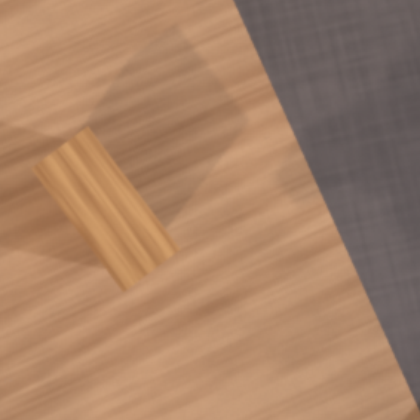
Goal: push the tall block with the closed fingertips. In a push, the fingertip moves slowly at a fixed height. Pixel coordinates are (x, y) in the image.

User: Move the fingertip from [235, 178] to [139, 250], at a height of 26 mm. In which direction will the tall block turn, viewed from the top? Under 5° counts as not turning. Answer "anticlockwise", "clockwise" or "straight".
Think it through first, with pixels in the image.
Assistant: In the image, it goes mostly left.
The center of mass is at [103, 208].
The push's line passes below the center of mass.
Pushing left, below the center of mass, turns it clockwise.
Answer: clockwise
